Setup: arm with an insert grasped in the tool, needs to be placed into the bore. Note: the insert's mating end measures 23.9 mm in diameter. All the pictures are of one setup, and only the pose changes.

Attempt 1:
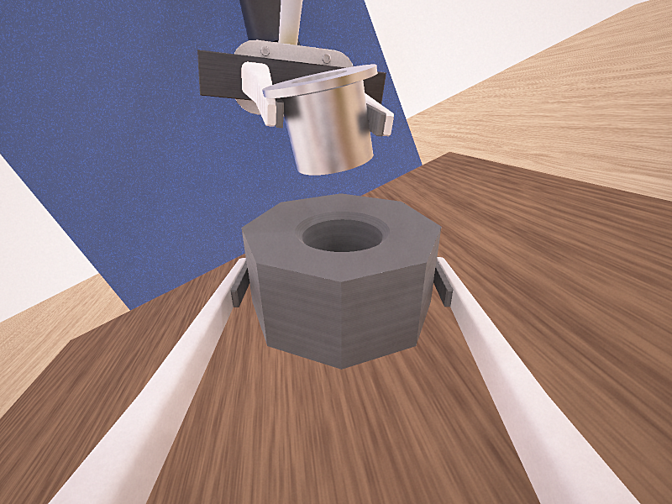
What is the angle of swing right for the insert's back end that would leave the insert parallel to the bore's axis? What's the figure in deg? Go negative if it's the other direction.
10

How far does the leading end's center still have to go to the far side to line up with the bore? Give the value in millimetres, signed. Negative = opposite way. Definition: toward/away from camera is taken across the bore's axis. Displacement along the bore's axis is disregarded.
-11

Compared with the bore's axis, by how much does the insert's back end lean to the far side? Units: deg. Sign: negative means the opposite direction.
-1

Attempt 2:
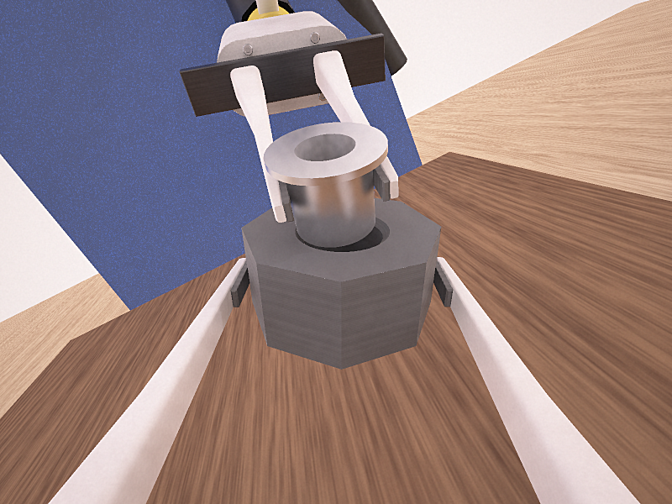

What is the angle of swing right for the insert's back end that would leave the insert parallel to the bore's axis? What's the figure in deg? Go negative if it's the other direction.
6

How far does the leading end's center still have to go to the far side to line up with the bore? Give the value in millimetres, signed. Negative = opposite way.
1

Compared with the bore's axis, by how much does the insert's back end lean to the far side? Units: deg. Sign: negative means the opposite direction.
-12

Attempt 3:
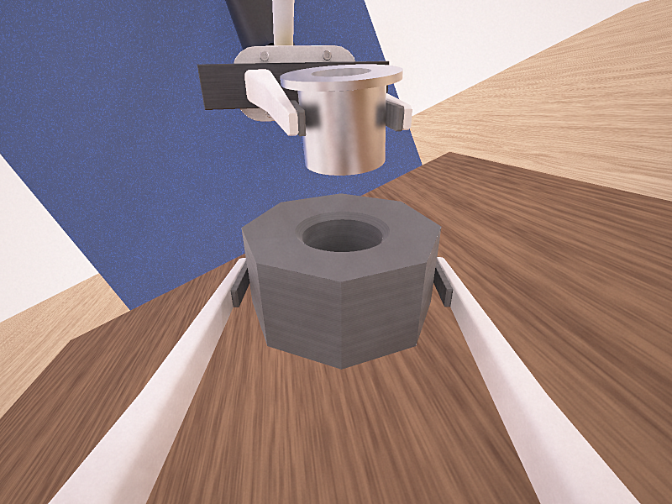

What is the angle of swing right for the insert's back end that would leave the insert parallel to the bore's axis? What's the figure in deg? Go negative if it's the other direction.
2

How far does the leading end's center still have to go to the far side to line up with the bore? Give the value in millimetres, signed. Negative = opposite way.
-8

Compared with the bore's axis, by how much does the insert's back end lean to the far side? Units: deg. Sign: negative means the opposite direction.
-4
